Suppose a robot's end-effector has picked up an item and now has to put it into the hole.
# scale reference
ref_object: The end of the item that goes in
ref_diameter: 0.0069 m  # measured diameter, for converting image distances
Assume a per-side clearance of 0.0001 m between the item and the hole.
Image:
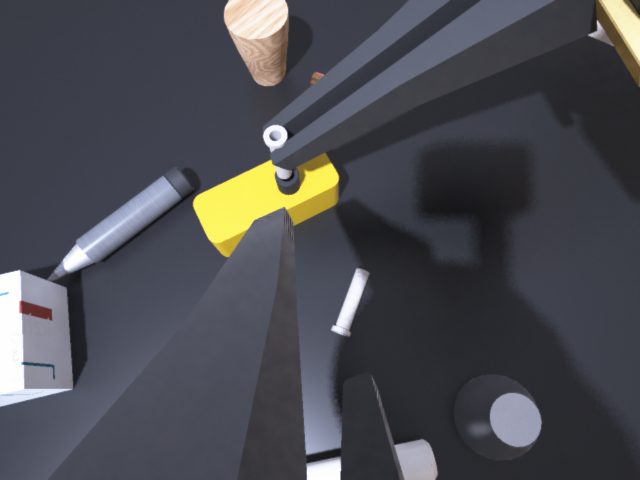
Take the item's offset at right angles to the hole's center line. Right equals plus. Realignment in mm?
0.8 mm

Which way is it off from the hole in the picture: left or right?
Left

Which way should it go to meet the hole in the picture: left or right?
Right
